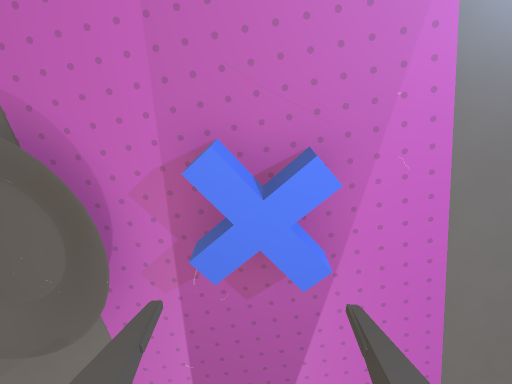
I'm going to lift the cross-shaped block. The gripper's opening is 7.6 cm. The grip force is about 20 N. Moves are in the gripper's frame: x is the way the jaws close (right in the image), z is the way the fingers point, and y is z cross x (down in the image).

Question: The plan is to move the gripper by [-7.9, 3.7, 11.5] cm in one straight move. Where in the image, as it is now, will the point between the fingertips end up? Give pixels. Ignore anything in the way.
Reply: [161, 240]

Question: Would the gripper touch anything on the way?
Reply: Yes

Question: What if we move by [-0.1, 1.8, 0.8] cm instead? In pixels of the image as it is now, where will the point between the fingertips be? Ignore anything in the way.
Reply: [251, 324]

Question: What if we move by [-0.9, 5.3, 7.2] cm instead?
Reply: [241, 292]

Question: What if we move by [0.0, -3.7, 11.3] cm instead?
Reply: [257, 155]

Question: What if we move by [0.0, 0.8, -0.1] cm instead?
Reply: [255, 322]
